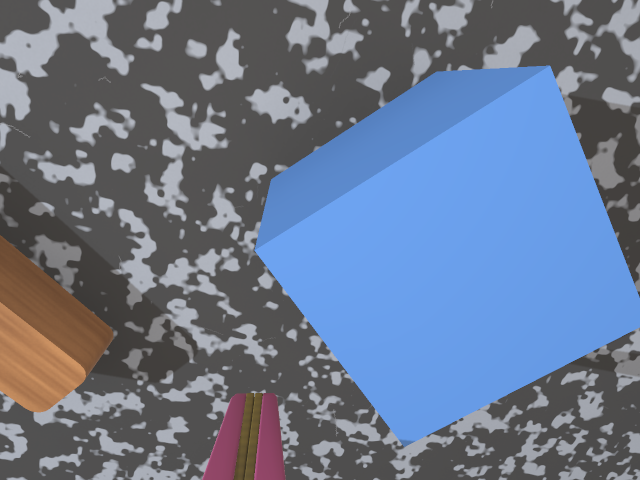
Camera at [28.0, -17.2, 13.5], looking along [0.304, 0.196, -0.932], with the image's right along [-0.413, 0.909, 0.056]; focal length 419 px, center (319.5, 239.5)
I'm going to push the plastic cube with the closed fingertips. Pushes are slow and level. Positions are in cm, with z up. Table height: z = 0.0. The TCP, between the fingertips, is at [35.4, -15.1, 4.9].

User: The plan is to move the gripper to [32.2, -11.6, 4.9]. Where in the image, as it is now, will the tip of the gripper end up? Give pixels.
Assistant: [436, 343]

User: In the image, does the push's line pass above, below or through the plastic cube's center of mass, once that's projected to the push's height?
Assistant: Below it

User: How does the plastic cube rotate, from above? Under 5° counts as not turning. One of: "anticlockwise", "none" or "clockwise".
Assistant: anticlockwise
